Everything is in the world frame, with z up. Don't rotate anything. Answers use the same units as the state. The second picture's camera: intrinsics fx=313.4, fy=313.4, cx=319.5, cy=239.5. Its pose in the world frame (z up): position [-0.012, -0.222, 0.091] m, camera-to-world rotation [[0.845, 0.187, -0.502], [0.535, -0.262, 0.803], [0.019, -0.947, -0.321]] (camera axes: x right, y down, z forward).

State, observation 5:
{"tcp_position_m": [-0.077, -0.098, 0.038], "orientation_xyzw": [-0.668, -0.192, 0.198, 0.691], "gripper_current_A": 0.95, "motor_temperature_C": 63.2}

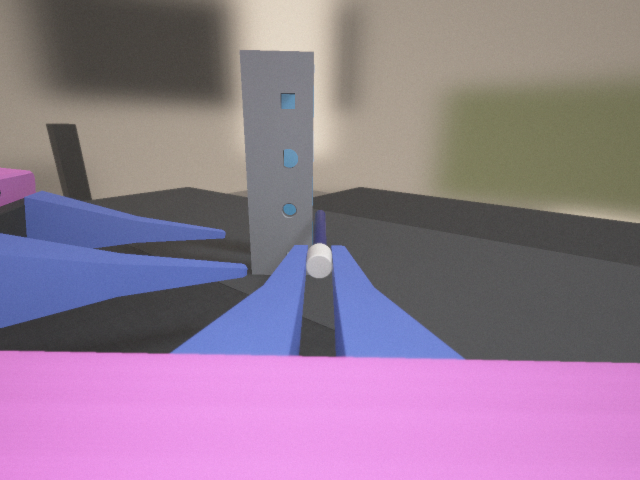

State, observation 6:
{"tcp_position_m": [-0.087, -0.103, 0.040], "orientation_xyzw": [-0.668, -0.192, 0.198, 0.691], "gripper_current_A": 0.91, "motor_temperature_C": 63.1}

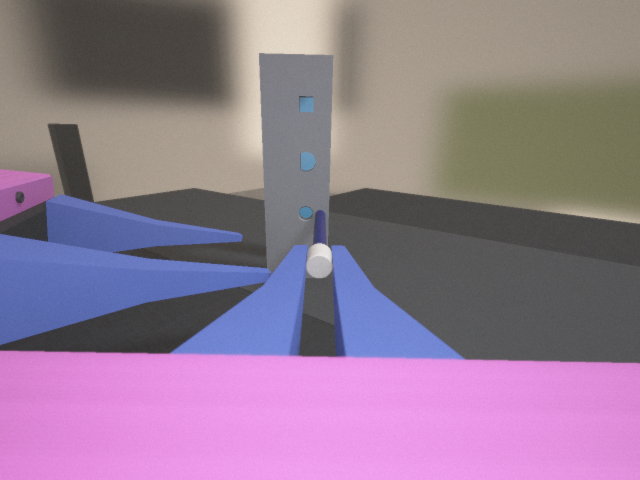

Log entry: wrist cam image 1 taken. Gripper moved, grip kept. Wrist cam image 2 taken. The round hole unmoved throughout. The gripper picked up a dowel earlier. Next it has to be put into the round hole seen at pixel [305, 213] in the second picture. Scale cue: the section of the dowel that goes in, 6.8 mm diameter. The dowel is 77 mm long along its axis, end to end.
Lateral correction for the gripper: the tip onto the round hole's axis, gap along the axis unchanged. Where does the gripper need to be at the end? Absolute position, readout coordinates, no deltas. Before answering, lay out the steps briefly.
Now at [-0.087, -0.103, 0.040]
Move by [-0.008, -0.005, 0.001]
x: -0.087 - 0.008 = -0.095
y: -0.103 - 0.005 = -0.108
z: 0.040 + 0.001 = 0.041
=> [-0.095, -0.108, 0.041]

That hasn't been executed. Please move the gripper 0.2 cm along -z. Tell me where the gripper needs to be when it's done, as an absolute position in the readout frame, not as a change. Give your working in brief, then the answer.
Now at [-0.087, -0.103, 0.040]
Move by [0.000, 0.000, -0.002]
x: -0.087 + 0.000 = -0.087
y: -0.103 + 0.000 = -0.103
z: 0.040 - 0.002 = 0.038
=> [-0.087, -0.103, 0.038]

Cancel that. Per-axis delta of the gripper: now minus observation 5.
[-0.010, -0.005, 0.002]
